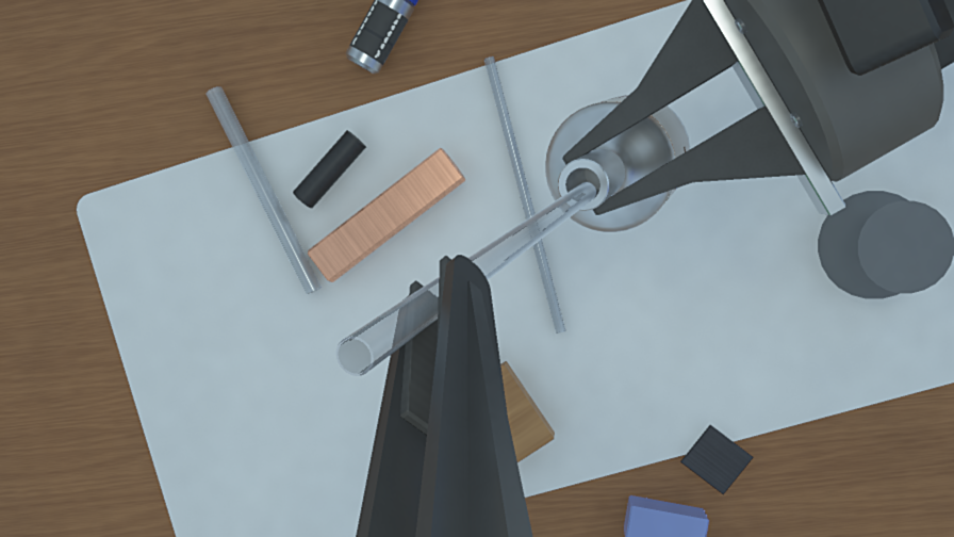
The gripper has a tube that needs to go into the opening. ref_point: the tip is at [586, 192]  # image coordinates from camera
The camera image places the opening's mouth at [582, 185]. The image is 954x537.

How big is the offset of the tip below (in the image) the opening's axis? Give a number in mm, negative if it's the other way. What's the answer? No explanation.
+0.3
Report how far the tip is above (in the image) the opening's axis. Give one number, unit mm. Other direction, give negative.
-0.3
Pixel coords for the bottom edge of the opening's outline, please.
[582, 202]
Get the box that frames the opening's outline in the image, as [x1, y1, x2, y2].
[565, 167, 600, 202]
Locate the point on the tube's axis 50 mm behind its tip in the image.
[546, 220]
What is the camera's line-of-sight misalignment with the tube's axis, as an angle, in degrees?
14 degrees
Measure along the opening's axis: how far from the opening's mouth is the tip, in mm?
Can't tell exactly when looking along the axis: about 8 to 39 mm. A look from the side would help.
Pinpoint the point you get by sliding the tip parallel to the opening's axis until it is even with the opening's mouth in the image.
[594, 186]
